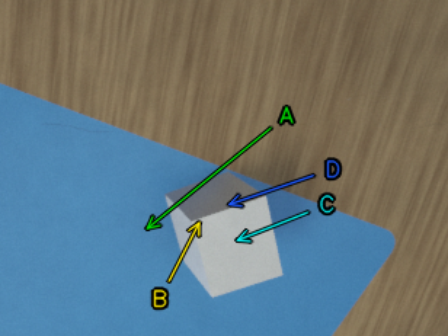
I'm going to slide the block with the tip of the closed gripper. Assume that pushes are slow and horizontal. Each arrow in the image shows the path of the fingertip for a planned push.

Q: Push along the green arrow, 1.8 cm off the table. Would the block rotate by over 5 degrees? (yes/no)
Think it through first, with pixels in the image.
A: The push goes from (270, 128) to (147, 228).
In the image, it goes mostly left.
The center of mass is at (220, 232).
The push's line passes above the center of mass.
Pushing left, above the center of mass, turns it counterclockwise.
Answer: yes
